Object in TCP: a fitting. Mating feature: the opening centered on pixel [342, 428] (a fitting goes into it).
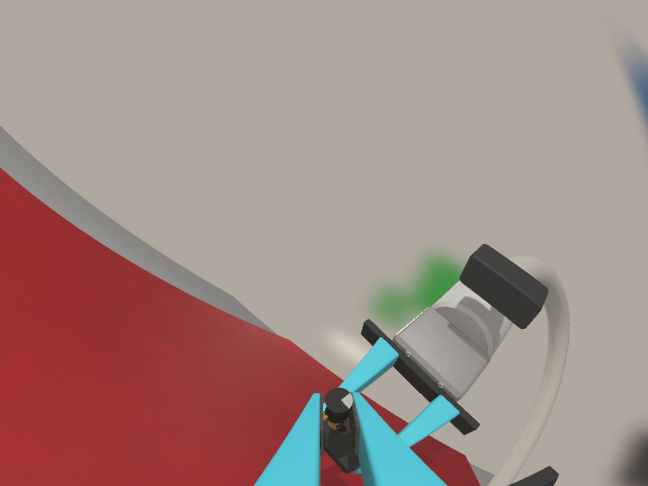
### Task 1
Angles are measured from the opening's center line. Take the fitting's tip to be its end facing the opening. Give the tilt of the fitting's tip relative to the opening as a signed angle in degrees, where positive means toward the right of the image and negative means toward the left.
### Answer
+4.6°
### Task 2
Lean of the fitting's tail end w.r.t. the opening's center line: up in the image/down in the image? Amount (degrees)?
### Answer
0.1° up
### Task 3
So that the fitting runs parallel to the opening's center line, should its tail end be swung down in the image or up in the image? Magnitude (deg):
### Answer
0.1° down
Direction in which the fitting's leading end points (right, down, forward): [0.01, 0.77, 0.64]
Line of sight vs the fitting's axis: 12.4°
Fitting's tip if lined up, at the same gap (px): [342, 428]
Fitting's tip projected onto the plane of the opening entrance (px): [334, 429]
